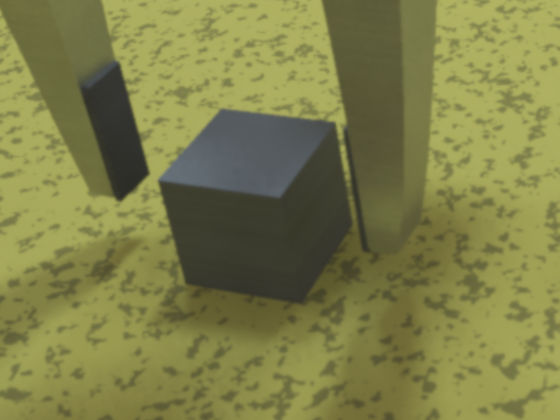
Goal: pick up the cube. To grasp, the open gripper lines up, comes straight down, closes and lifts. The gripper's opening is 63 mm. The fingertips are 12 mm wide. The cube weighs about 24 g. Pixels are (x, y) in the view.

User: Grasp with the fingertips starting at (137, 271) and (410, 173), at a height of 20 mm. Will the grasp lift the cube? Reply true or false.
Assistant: false
